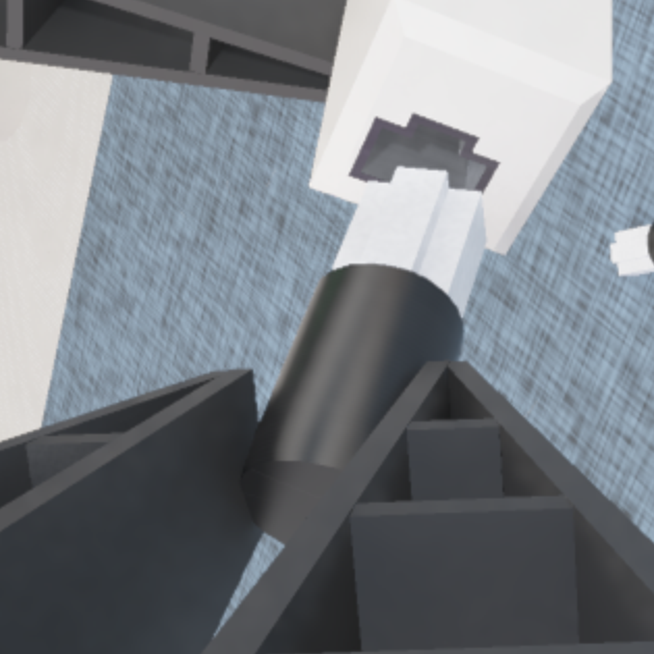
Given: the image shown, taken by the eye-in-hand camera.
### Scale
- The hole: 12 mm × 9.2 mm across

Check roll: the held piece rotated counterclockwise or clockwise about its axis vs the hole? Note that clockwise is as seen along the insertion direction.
Counterclockwise
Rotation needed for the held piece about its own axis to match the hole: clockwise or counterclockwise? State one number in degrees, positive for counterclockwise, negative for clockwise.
-27
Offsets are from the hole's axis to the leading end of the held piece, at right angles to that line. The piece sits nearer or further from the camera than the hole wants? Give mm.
Nearer, 4.2 mm.
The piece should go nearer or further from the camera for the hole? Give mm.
Further, 4.2 mm.
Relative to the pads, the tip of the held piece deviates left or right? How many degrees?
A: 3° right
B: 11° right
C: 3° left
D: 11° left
B
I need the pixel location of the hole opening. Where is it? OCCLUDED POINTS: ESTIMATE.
(423, 169)
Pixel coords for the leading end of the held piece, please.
(428, 210)
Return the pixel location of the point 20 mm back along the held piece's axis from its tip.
(376, 353)
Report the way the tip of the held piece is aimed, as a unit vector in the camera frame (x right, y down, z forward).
[0.17, -0.75, 0.64]
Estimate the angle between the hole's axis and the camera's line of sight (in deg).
42
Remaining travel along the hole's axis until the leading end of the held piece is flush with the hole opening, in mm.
10.7 mm
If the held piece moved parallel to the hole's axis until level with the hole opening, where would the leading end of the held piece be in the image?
(437, 140)
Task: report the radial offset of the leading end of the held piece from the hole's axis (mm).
4.4
